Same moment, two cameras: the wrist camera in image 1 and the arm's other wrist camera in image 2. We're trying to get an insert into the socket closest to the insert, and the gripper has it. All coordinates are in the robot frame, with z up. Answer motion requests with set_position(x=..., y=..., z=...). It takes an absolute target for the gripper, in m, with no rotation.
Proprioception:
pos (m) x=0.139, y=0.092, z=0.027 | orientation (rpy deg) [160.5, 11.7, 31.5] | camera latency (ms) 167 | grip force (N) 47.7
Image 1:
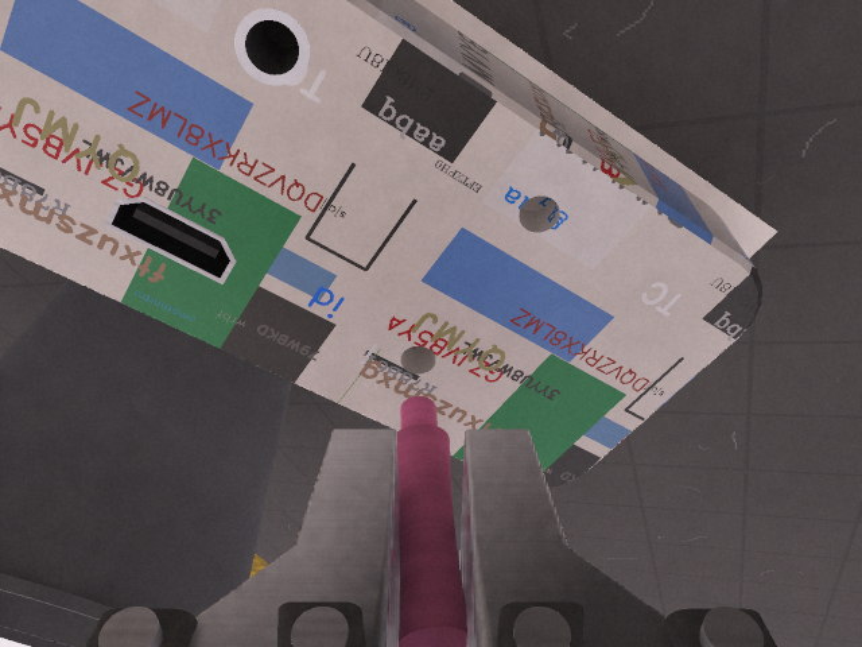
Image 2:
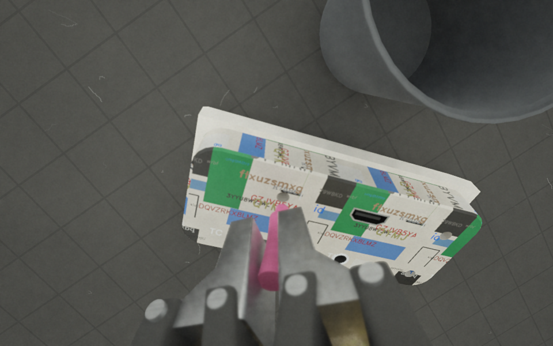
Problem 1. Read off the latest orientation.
[160.5, 11.7, 31.5]
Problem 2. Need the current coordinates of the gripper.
x=0.139, y=0.092, z=0.027
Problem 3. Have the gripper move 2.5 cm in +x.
set_position(x=0.164, y=0.092, z=0.027)
